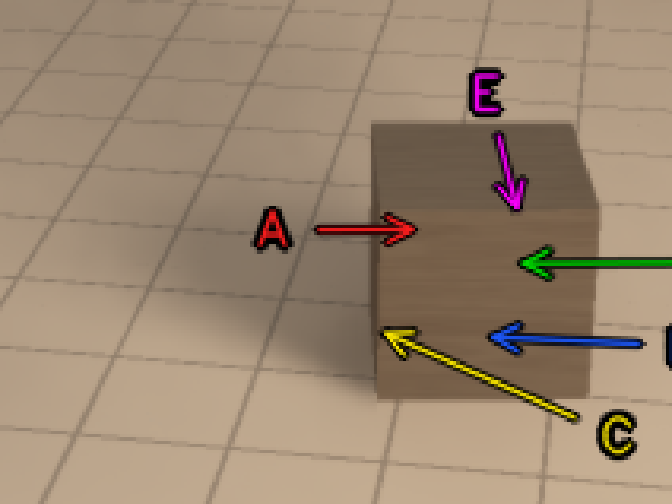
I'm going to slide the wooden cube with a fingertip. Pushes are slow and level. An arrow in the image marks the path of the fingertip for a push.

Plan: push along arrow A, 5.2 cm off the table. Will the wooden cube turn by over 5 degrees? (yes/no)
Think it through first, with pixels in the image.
The push goes from [318, 230] to [412, 229].
In the image, it goes mostly right.
The center of mass is at [477, 257]. Projected to the push's height, it's at [479, 196].
The push's line passes below the center of mass.
Pushing right, below the center of mass, turns it counterclockwise.
Answer: yes
